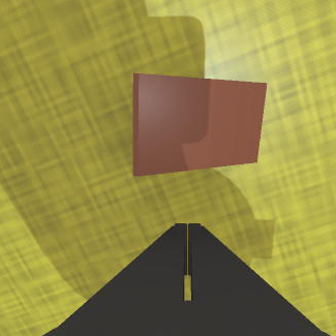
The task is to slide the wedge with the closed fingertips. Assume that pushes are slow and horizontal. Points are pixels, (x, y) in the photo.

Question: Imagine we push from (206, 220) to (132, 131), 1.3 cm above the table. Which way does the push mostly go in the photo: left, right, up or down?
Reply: up

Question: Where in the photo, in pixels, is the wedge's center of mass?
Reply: (187, 122)

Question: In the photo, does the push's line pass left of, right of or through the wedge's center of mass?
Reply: Left of it

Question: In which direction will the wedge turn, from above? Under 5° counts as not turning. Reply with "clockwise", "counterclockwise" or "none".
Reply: clockwise
